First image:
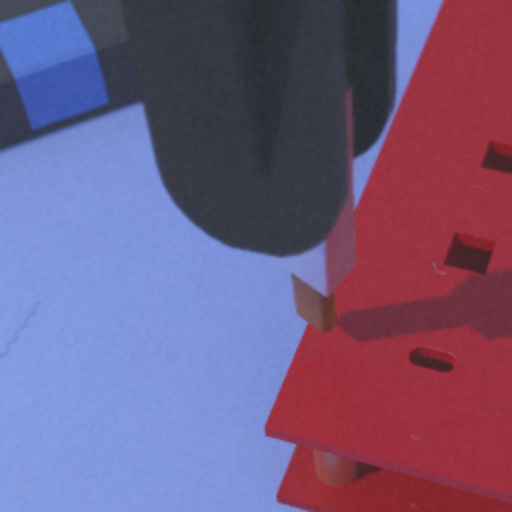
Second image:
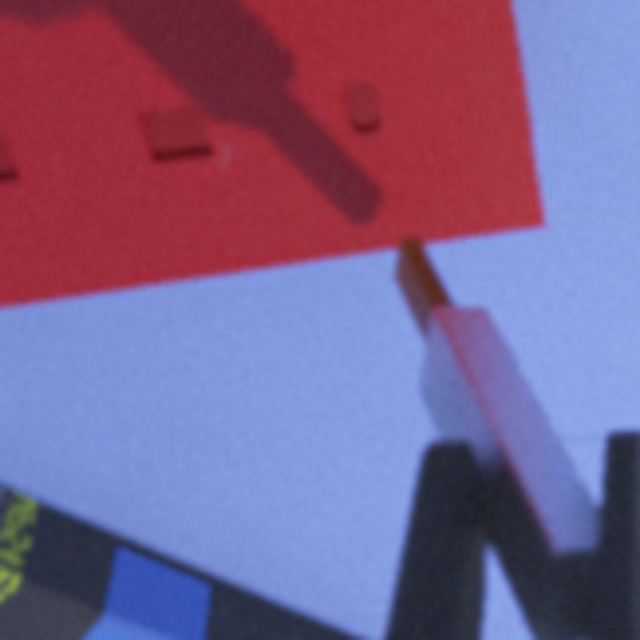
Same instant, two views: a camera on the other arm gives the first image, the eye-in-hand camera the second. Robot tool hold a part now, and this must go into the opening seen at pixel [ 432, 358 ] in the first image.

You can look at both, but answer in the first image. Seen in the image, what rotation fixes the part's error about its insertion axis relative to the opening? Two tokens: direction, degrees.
anticlockwise 19
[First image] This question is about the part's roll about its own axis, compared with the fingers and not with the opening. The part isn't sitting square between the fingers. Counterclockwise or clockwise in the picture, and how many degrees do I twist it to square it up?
Counterclockwise, 17°
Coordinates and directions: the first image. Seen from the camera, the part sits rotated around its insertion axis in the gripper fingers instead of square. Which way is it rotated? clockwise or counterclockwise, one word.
clockwise
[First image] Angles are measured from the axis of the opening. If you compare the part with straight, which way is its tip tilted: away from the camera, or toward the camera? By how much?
Away from the camera, 15 degrees
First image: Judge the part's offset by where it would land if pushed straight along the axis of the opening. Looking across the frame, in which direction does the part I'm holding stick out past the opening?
To the left.
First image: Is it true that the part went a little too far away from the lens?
Yes
